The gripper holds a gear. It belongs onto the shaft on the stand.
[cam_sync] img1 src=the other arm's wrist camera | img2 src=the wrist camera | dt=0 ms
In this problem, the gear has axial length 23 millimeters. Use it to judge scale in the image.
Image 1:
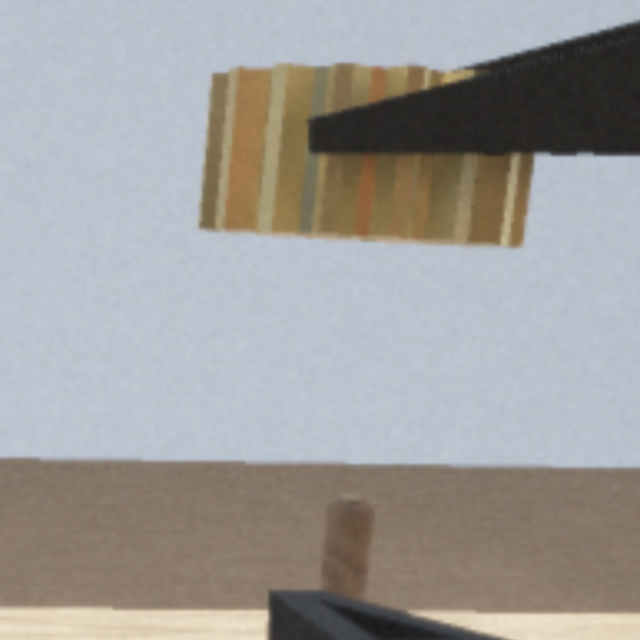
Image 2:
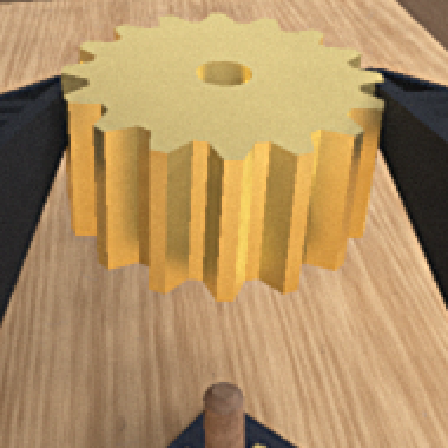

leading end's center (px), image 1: (356, 238)
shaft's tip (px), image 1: (352, 497)
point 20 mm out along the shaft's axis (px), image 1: (365, 370)
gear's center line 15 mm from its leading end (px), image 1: (367, 135)
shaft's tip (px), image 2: (223, 391)
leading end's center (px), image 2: (217, 196)
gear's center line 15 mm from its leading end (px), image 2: (222, 116)
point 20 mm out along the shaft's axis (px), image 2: (221, 305)
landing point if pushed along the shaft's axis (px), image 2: (222, 376)
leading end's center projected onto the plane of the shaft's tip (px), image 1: (330, 496)
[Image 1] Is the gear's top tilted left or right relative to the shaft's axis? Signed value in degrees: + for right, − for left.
+1
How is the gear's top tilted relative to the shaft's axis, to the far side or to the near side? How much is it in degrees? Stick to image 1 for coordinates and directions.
4° to the far side
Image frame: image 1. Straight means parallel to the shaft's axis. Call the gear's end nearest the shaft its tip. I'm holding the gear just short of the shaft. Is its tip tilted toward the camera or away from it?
Toward the camera.
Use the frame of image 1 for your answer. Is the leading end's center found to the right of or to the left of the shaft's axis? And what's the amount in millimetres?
3.3 mm left
